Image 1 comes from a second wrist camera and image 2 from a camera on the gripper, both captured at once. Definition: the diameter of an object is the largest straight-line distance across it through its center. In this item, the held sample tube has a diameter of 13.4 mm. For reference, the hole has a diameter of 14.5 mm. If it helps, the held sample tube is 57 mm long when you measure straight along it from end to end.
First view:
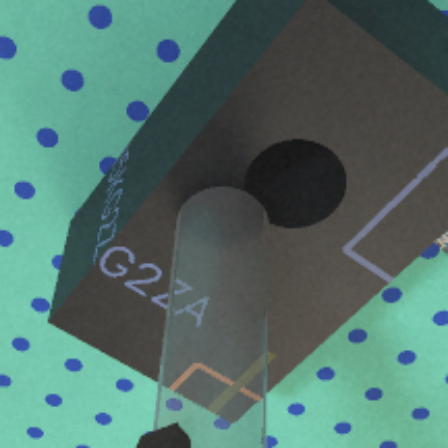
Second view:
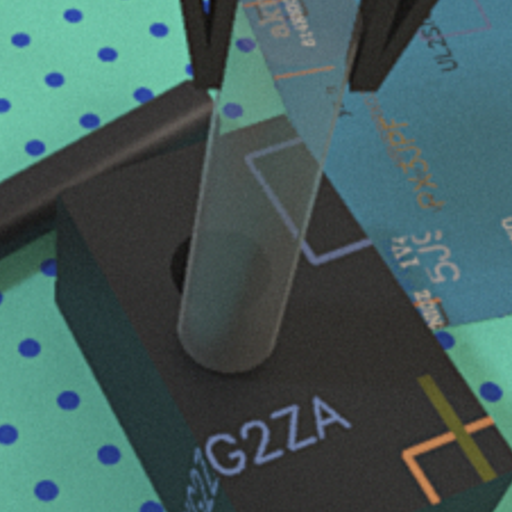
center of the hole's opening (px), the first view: (295, 185)
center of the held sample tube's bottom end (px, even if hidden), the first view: (222, 222)
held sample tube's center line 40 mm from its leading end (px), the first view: (210, 418)
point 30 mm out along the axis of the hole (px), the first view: (297, 323)
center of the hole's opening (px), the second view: (220, 270)
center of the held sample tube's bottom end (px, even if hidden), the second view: (226, 334)
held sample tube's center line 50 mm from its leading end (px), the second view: (284, 69)
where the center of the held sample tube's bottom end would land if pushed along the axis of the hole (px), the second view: (225, 339)
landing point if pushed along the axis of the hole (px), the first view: (223, 218)
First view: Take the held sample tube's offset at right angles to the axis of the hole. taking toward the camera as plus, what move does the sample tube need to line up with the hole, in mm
+5.5 mm
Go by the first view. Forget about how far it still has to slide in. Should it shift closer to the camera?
Yes
